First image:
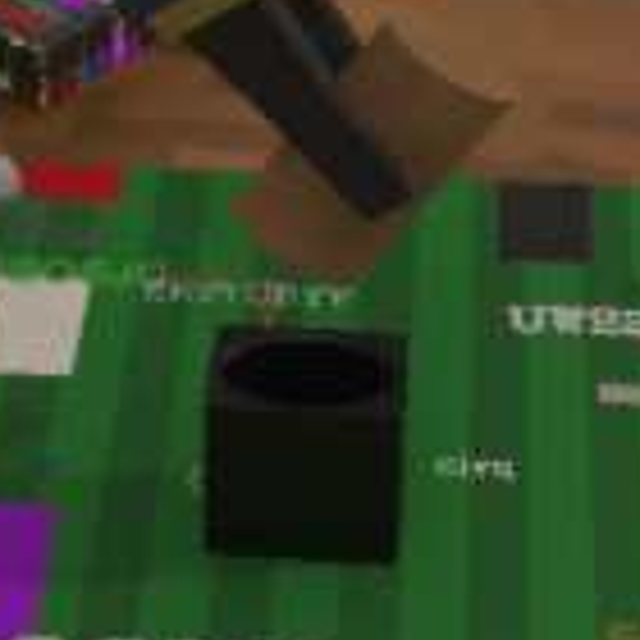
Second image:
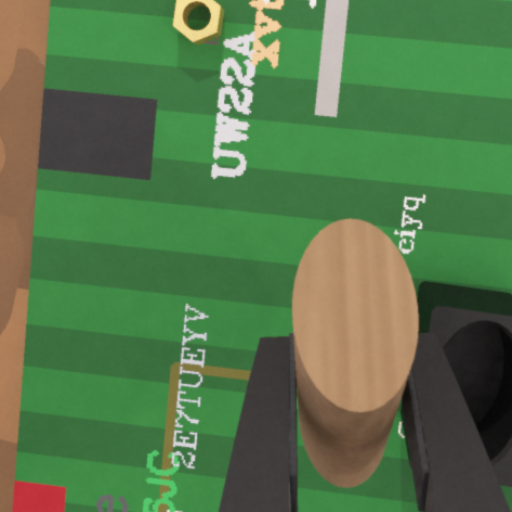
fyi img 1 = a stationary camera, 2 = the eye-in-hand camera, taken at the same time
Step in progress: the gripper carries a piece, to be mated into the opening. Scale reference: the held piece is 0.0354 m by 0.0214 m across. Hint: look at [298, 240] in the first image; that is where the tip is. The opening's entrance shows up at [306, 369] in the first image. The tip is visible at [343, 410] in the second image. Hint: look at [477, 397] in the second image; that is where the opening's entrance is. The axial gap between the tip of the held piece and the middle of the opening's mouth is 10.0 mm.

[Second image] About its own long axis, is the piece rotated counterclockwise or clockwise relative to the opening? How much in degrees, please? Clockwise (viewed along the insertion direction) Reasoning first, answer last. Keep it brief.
Across its tip, its midline runs from [298, 411] to [388, 408]
Matched to the opening, that would run from [299, 403] to [388, 416]
So it's rolled about 10° counterclockwise
So: 10° counterclockwise
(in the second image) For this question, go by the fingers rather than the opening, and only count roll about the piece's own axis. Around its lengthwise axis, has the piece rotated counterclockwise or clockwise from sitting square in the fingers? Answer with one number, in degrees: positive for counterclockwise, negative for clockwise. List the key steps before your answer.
Across its tip, its midline runs from [298, 411] to [388, 408]
Square in the fingers, that would run from [298, 411] to [388, 408]
So it's rolled about 0°
So: 0
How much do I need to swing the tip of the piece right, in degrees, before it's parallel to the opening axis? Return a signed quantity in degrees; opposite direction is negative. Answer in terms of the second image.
+10
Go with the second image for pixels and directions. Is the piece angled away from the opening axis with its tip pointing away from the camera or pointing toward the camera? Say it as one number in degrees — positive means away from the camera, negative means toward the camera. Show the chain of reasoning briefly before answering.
Tip at [343, 410]
50 mm back along its center line: [352, 330]
If it were straight, that would be at [338, 501]
The difference has a component of 149.5 px toward the camera
At about 5.59 px/mm, that's 149.5 / 5.59 = 26.7 mm
Its rear end leans asin(26.7 / 50) = 32° that way, so its tip points away from the camera
So: +32
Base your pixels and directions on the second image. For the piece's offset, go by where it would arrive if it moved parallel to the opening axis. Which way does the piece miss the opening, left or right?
left
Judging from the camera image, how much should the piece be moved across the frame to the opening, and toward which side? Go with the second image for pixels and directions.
32.0 mm toward the right
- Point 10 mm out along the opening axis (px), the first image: [307, 331]
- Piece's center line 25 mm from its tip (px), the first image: [362, 164]
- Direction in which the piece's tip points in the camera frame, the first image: [-0.58, 0.74, 0.34]
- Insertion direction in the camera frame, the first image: [-0.03, 0.91, 0.42]
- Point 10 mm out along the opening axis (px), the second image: [484, 410]
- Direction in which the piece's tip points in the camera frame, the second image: [0.02, 0.50, 0.87]
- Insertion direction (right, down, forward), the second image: [0.07, -0.07, 0.99]
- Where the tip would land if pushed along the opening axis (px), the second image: [344, 397]
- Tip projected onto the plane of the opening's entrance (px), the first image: [297, 276]
